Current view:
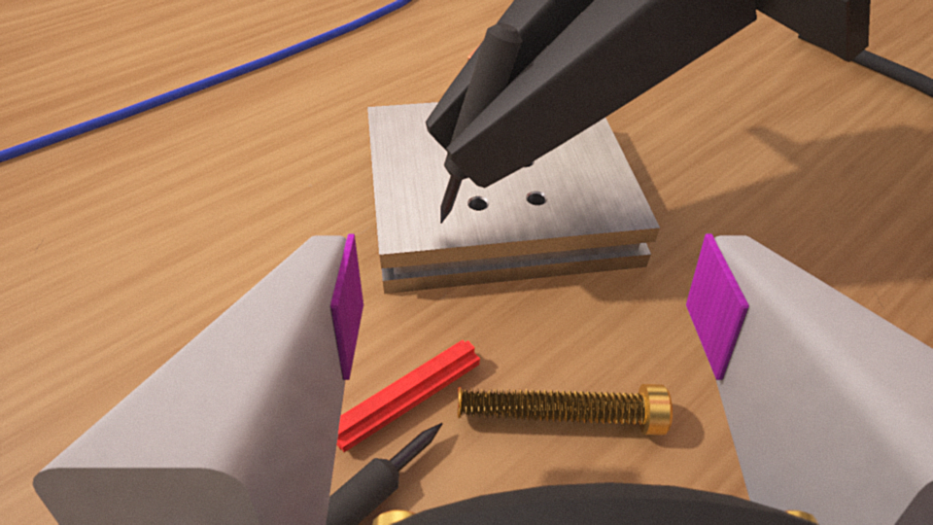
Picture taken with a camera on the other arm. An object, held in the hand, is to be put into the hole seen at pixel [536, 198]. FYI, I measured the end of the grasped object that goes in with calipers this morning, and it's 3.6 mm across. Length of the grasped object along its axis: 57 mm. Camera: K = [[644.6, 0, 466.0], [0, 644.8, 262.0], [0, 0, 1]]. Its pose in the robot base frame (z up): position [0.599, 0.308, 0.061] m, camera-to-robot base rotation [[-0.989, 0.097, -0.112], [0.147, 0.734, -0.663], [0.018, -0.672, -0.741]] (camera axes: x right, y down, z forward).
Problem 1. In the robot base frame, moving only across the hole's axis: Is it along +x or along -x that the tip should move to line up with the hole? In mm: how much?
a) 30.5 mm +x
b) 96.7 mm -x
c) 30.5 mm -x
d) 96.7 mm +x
c

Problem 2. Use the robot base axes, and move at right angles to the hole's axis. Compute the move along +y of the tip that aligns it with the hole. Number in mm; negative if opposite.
-10.0

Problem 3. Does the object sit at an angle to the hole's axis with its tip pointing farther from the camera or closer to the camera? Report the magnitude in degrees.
Closer, 13°

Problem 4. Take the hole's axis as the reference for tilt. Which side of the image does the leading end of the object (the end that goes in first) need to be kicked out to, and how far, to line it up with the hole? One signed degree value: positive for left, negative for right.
-15°

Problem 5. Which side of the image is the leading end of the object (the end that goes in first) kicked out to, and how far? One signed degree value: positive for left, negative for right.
15°

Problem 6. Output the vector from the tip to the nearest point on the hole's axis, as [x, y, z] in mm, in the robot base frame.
[-30.5, -10.0, 0.0]

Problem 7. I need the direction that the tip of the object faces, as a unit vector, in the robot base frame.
[0.30, 0.16, -0.94]

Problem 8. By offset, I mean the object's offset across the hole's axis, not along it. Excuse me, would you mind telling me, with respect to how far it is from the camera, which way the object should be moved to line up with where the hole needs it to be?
Farther from the camera

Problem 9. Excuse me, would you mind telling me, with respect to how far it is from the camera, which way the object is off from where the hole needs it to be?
Too near the camera

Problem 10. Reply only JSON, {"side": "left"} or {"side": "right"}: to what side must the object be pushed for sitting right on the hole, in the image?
{"side": "right"}

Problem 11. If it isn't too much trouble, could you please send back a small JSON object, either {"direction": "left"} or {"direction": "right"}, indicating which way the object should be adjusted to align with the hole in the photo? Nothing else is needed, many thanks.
{"direction": "right"}

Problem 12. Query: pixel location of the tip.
[441, 223]

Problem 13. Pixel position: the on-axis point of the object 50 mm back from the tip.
[497, 56]

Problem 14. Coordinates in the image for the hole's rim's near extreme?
[536, 204]

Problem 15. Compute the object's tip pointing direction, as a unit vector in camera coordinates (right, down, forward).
[-0.30, 0.78, 0.56]

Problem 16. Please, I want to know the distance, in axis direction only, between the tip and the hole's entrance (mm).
2.8 mm

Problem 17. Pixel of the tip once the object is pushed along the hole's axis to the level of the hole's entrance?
[441, 230]

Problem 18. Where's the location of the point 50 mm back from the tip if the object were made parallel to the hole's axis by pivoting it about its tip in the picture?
[438, 66]
